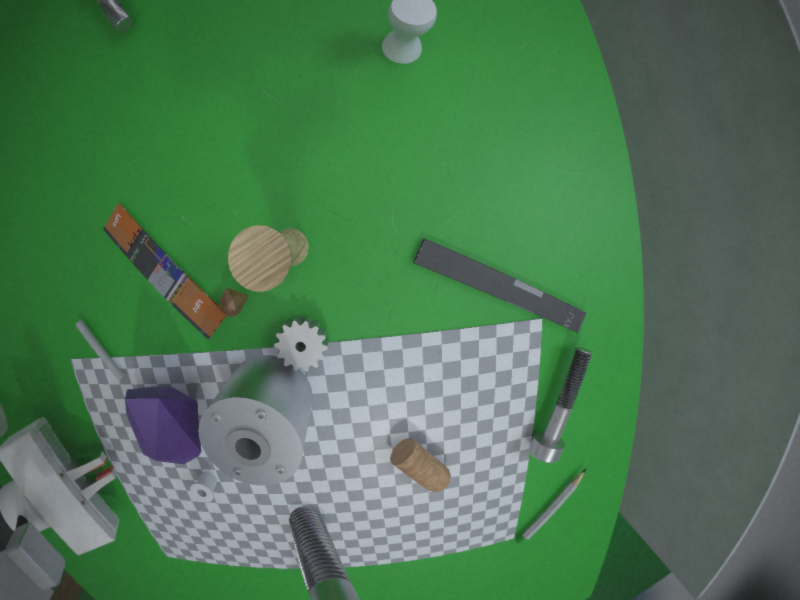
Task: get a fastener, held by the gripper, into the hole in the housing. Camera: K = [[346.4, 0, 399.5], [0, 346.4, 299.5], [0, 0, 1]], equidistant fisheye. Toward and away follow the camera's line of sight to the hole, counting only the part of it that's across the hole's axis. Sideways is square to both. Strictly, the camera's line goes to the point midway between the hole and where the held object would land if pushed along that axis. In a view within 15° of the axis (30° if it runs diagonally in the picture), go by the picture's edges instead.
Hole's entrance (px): (247, 449)
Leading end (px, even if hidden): (305, 518)
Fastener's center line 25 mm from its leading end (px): (315, 550)
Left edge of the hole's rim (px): (235, 444)
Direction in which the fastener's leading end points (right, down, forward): [-0.40, 0.02, 0.92]
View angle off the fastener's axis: 34.7°
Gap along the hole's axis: 50.1 mm
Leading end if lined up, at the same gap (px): (224, 508)
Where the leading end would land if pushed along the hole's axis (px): (313, 455)
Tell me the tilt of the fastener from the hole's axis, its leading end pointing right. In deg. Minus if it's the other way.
-10.5
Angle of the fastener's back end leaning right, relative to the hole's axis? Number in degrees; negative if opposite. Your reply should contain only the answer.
10.5
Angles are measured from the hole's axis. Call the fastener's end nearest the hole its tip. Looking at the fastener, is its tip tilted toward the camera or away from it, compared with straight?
away
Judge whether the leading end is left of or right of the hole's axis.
Right
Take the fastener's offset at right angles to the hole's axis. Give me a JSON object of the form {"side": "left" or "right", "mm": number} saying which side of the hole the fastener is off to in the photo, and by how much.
{"side": "right", "mm": 37.8}
